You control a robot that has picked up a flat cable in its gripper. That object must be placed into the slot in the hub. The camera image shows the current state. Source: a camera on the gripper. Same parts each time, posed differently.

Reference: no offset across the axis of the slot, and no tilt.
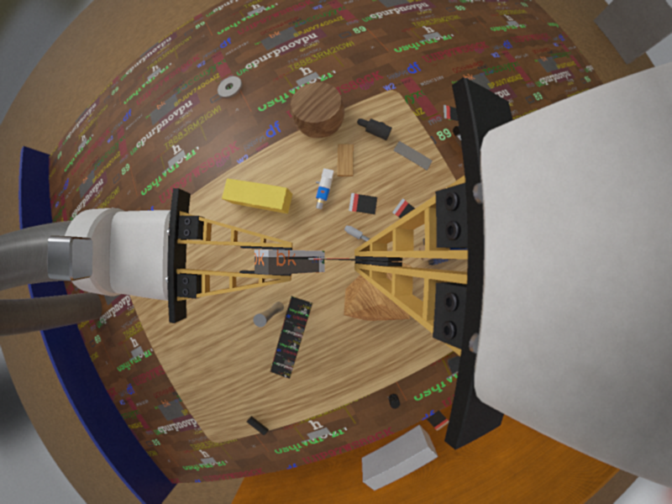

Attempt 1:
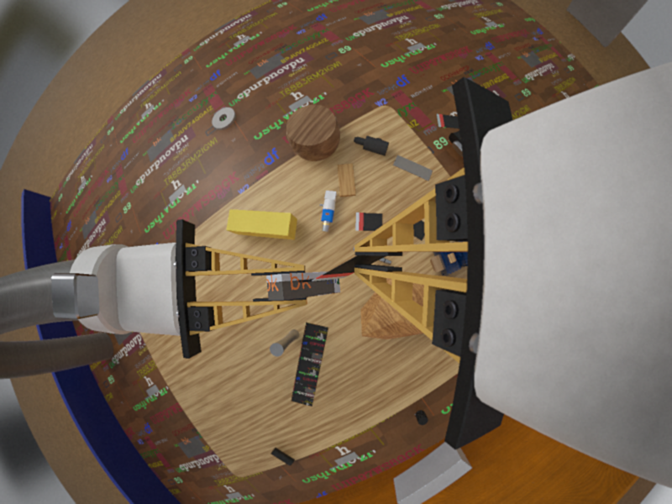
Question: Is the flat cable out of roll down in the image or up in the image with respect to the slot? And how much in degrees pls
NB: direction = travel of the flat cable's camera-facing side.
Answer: 0°
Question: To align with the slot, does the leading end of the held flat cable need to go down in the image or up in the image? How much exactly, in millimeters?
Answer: 0 mm
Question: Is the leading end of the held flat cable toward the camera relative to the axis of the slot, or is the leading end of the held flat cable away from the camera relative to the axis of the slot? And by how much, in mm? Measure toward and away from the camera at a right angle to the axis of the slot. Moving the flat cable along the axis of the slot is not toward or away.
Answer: 0 mm
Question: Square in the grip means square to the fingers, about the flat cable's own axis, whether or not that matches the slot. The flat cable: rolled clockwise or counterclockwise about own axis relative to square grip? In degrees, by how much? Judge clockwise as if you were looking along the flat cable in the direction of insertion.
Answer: counterclockwise, 1°
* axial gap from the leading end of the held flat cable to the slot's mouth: 12 mm

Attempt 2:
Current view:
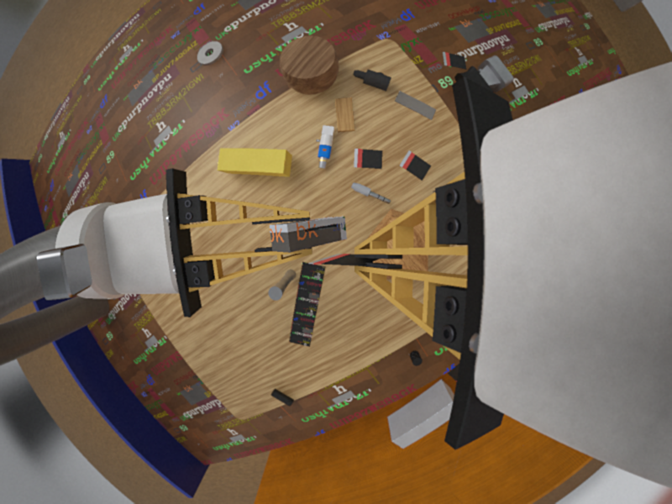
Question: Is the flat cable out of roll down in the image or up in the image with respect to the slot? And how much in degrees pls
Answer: down, 1°
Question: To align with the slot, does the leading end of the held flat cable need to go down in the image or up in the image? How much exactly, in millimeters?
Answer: up, 18 mm
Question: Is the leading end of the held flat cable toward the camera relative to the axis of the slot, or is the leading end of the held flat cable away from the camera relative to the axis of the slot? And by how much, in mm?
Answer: away, 2 mm
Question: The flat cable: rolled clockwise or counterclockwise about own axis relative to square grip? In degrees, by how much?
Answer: counterclockwise, 12°
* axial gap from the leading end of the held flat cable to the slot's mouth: 0 mm

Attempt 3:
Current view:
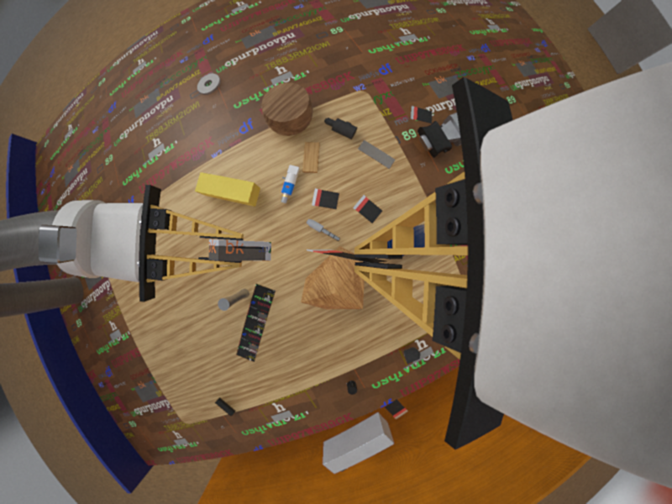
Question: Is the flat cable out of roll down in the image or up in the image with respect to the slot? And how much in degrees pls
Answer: 0°
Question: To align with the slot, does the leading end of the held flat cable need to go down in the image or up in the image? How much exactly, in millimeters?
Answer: down, 1 mm
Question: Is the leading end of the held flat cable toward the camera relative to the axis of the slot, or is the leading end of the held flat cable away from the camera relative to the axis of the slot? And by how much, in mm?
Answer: away, 2 mm
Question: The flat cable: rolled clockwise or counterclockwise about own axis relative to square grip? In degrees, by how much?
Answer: counterclockwise, 1°
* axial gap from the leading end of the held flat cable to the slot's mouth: 69 mm

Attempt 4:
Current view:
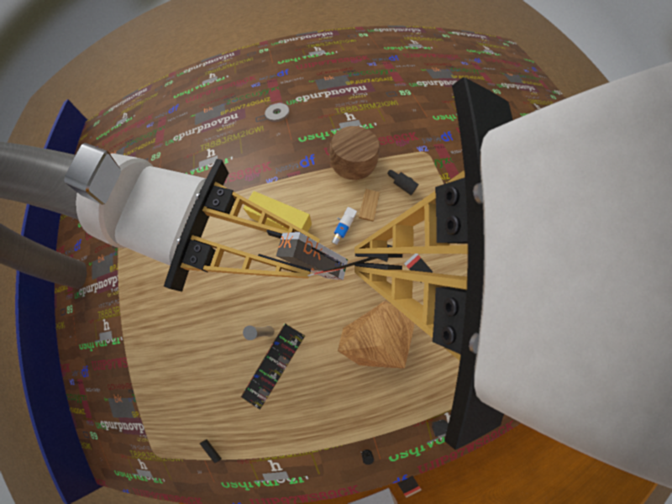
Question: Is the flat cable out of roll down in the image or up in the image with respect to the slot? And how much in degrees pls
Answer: down, 23°
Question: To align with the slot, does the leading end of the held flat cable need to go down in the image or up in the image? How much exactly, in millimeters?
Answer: up, 11 mm
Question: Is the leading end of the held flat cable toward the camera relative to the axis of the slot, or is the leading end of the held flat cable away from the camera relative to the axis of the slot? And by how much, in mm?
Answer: toward, 12 mm
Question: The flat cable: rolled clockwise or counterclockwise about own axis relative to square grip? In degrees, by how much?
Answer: counterclockwise, 2°
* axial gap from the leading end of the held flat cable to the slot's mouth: 8 mm

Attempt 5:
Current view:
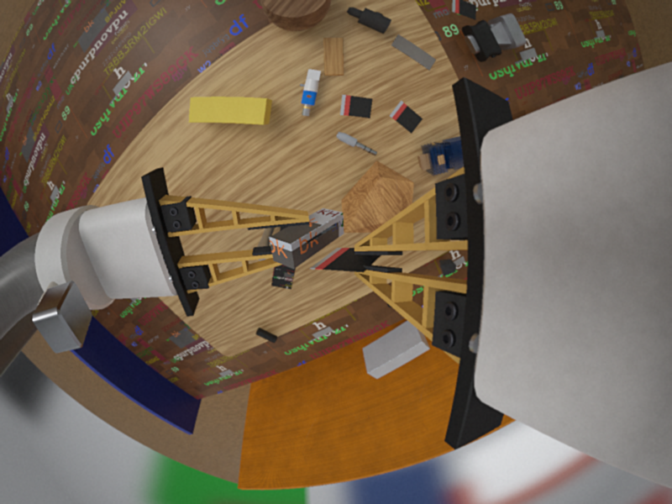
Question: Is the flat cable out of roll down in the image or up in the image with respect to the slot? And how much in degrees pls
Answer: down, 2°
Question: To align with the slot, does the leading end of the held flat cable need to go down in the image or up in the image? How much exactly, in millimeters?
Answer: up, 13 mm
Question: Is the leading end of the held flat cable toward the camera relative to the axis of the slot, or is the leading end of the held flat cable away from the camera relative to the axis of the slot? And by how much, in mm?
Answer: away, 8 mm
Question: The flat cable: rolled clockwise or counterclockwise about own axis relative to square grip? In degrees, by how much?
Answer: counterclockwise, 28°
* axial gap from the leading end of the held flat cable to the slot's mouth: 1 mm

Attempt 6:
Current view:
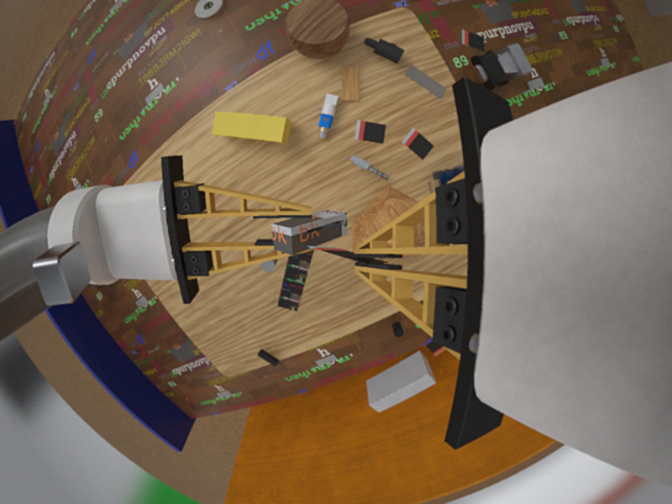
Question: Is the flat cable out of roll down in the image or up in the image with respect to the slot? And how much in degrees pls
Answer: up, 17°
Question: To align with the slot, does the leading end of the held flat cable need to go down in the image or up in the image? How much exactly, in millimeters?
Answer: up, 12 mm
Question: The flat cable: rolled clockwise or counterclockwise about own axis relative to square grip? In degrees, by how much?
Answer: 0°
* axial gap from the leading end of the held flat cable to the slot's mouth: 2 mm

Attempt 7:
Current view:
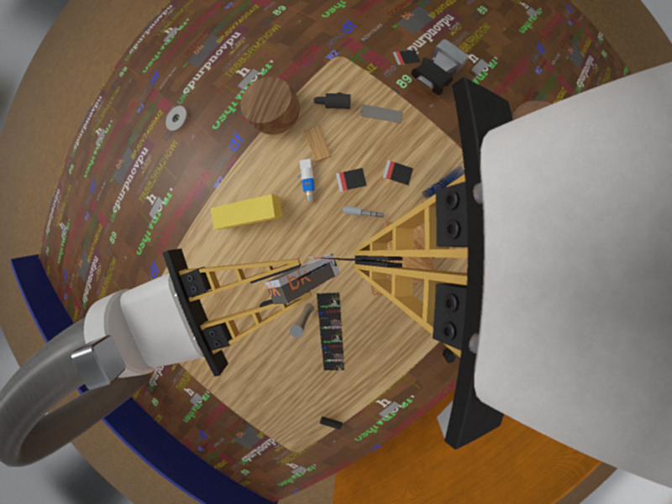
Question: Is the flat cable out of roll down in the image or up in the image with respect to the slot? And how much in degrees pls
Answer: up, 23°
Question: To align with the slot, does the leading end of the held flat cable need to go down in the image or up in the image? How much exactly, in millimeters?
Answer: down, 6 mm
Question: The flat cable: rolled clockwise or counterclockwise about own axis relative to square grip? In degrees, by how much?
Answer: clockwise, 4°
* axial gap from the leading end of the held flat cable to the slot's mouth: 13 mm
